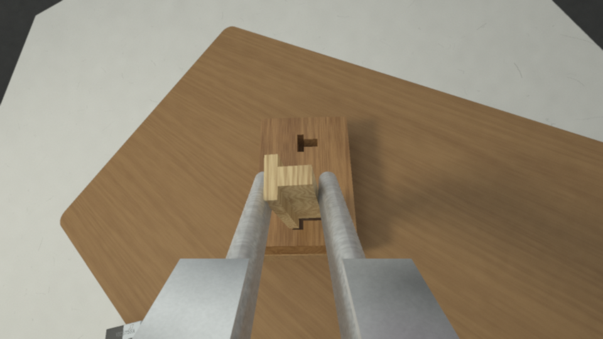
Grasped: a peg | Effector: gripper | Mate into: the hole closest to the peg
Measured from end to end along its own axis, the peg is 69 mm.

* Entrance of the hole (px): (308, 213)
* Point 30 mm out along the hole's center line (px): (308, 196)
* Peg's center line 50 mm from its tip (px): (293, 188)
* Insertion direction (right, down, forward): [0.05, 0.46, 0.89]
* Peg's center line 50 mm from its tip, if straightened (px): (303, 175)
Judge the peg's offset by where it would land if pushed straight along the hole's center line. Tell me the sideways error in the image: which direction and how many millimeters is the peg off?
Left, 2.1 mm
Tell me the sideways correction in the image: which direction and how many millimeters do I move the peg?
Right, 2.1 mm
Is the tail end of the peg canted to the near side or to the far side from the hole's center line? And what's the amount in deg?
Near side, 7°
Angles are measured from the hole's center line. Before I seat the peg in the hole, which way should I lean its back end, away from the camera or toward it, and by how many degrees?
Away from the camera, by 7 degrees.
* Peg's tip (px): (305, 211)
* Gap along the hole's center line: 13.7 mm
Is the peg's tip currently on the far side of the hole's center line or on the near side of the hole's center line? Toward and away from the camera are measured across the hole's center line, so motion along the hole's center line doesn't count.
Near side
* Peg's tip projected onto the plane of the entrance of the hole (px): (306, 218)
